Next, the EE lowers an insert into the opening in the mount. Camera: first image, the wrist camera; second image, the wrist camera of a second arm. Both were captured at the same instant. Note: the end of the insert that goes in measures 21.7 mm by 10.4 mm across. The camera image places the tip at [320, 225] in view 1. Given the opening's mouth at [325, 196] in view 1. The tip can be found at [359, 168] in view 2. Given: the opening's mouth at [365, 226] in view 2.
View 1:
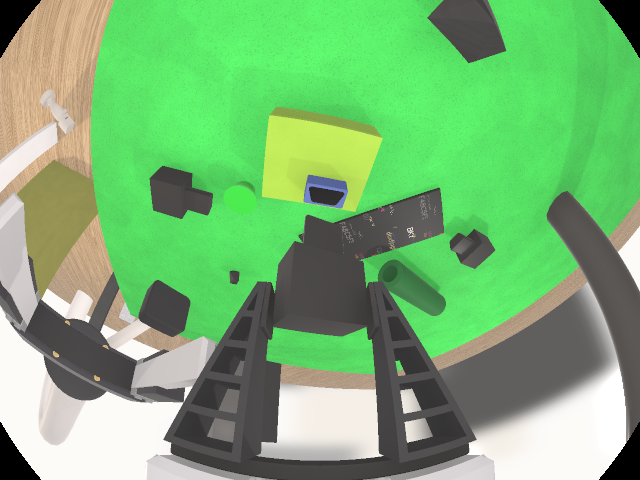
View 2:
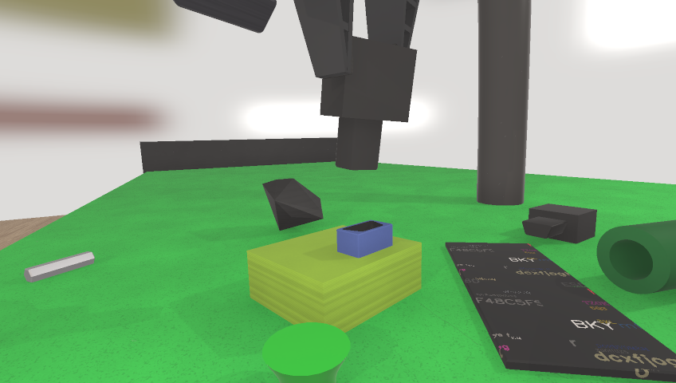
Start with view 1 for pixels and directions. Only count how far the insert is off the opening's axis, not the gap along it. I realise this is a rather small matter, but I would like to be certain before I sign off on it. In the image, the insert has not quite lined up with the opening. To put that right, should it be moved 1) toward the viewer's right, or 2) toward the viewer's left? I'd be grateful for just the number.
1
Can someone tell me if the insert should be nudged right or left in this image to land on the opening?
It should be nudged right.
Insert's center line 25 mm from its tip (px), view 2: [364, 115]
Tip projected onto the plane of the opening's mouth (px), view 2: [360, 227]
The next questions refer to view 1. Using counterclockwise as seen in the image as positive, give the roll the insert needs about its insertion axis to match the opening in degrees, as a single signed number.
15
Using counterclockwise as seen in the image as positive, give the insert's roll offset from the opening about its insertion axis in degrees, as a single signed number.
-15
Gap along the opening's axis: 29.5 mm
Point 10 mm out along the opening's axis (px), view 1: [325, 205]
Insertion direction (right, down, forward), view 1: [0.00, -0.70, 0.71]
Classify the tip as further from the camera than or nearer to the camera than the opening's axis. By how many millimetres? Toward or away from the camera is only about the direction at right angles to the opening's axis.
Nearer, 1.0 mm
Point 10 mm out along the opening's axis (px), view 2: [364, 206]
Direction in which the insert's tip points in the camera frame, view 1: [0.01, -0.80, 0.60]
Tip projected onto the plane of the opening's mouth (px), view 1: [320, 195]
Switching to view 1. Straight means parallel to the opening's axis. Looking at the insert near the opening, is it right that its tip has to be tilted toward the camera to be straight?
No
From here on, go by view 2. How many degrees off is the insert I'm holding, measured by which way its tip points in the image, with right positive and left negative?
-7°
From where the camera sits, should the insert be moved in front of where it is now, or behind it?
behind
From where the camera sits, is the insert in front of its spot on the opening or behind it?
in front
